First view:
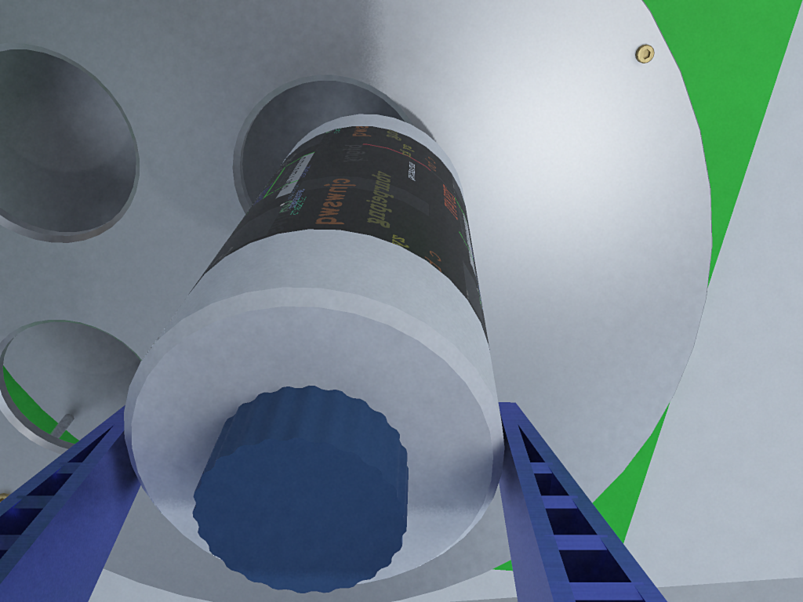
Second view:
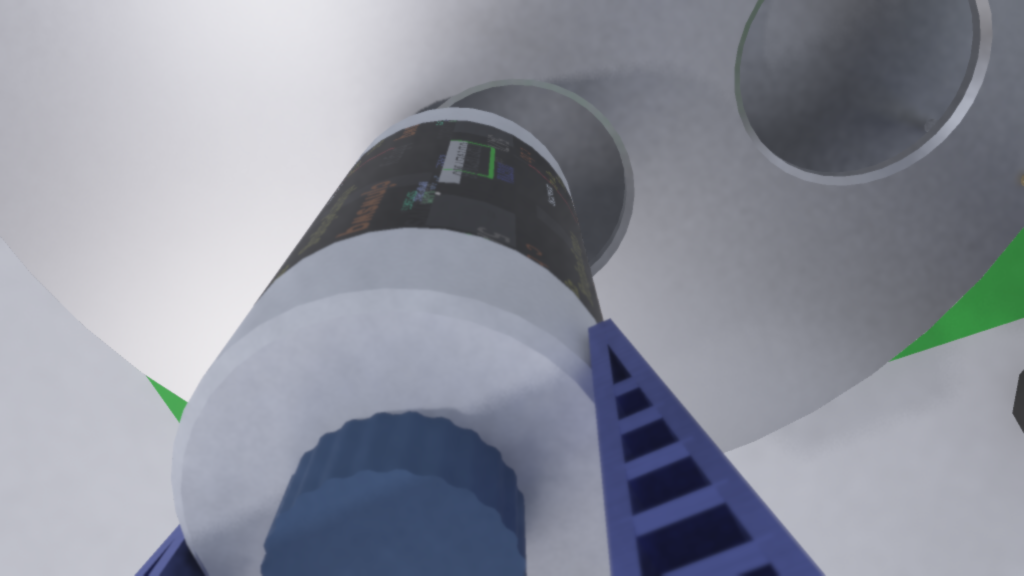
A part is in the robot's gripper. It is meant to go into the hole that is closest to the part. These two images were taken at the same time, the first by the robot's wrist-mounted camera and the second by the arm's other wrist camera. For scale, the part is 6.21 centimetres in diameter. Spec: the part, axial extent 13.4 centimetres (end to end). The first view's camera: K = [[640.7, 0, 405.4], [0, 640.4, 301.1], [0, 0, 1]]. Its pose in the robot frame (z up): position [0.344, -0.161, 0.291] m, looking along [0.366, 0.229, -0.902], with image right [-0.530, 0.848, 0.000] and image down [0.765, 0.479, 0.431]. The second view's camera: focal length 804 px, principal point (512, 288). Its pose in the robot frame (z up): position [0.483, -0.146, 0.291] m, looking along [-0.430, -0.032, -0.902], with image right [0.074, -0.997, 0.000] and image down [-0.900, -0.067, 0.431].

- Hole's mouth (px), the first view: (330, 177)
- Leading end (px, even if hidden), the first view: (369, 208)
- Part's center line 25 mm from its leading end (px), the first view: (363, 237)
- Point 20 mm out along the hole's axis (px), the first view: (324, 193)
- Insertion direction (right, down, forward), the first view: [0.00, -0.43, 0.90]
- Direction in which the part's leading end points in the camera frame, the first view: [0.03, -0.47, 0.88]
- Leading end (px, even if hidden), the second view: (458, 221)
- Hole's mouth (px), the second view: (516, 198)
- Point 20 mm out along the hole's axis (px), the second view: (516, 223)
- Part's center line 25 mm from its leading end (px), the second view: (453, 254)
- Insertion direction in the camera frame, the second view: [0.00, -0.43, 0.90]
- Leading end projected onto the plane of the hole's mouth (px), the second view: (462, 201)
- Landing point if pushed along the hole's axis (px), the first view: (372, 195)

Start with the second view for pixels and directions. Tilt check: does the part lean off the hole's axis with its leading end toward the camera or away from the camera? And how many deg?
Away, 3°

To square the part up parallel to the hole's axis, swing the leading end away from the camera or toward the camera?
Toward

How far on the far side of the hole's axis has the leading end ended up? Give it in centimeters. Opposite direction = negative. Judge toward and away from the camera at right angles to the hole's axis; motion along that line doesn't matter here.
0.24

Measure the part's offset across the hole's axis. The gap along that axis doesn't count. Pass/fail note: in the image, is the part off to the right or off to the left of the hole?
Off to the left

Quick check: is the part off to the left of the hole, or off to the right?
It's off to the left.

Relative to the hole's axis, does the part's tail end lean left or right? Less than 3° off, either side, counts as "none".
none
